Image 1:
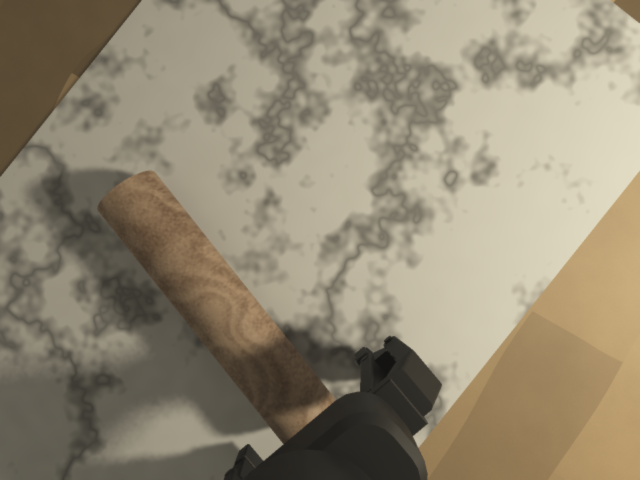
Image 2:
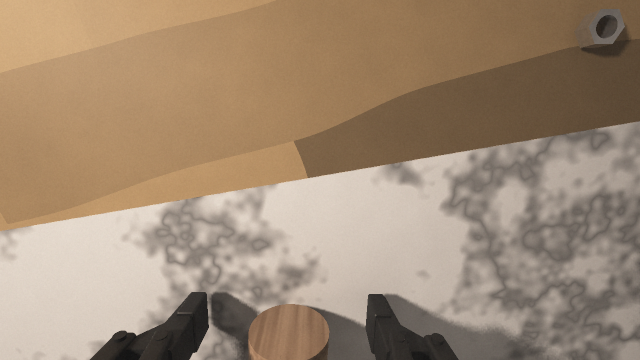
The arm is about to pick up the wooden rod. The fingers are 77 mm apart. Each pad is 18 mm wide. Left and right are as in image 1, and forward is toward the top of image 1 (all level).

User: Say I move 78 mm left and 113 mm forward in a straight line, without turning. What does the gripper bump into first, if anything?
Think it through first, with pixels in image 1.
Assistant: Path of the gripper's tip: (312, 412) to (173, 211)
Height above the table: 7 mm to 7 mm
Nothing is in the way.
Answer: Nothing
